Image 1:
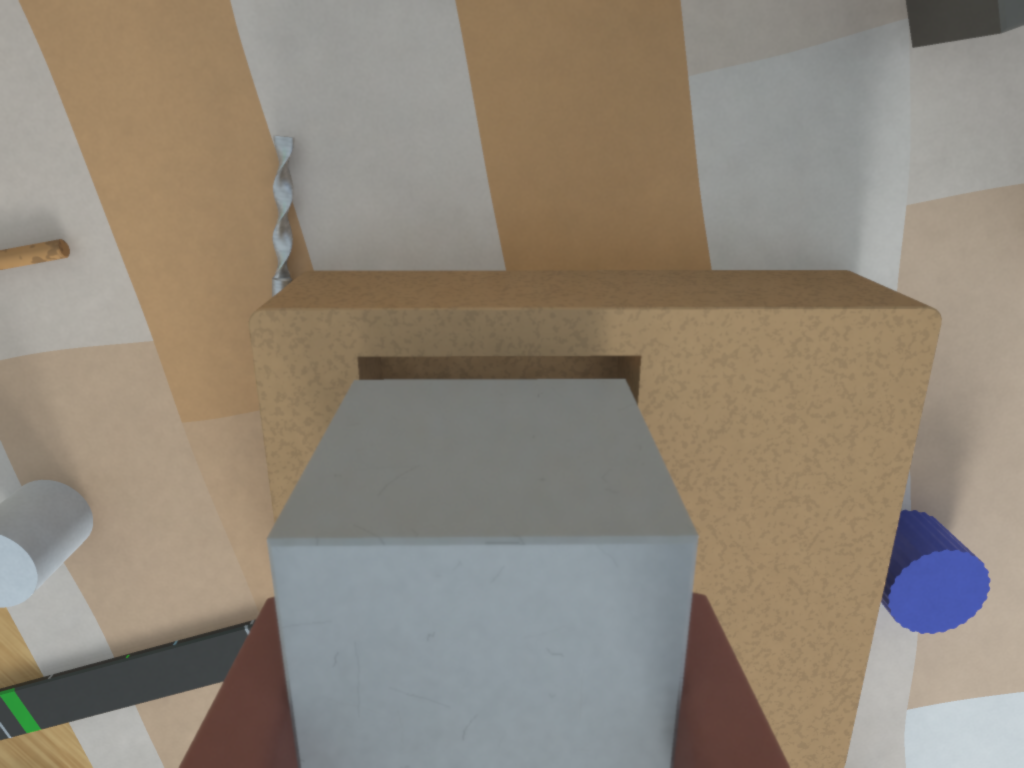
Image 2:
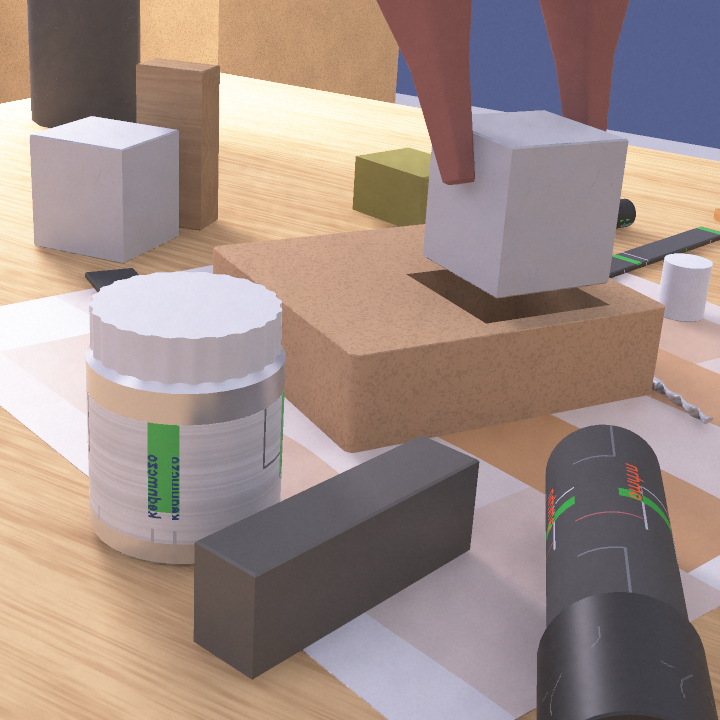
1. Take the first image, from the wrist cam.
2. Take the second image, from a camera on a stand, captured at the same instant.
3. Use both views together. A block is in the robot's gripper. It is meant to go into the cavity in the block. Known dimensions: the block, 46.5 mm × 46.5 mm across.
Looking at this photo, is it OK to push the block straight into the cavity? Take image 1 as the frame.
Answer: Yes. It's lined up and straight, so guide it straight in.

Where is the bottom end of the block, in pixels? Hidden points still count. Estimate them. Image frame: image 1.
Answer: (491, 496)

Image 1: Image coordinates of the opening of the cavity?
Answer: (500, 482)

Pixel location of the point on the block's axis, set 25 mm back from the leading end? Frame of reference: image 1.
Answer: (489, 579)

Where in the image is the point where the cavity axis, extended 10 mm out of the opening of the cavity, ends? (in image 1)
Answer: (500, 508)

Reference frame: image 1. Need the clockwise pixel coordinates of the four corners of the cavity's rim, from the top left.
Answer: (357, 356), (641, 355), (625, 592), (375, 594)

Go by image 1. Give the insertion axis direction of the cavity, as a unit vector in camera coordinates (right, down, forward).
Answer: [-0.02, -0.35, 0.94]

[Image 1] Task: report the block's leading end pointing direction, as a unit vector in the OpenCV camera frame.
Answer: [-0.01, -0.35, 0.94]

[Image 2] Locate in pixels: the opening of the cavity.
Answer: (506, 289)

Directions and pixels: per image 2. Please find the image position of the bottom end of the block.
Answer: (513, 269)

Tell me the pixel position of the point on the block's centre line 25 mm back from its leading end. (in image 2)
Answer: (521, 200)

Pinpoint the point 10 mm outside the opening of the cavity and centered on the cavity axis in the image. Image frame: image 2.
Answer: (509, 262)

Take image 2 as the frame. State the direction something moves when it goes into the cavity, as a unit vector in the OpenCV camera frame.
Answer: [-0.06, 0.92, 0.39]

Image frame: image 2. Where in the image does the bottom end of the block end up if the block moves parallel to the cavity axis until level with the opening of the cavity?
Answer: (511, 289)

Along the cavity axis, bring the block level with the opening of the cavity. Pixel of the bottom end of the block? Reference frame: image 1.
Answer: (491, 478)

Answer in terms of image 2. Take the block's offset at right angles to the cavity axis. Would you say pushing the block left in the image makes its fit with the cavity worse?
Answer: No

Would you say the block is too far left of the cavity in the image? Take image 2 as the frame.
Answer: No
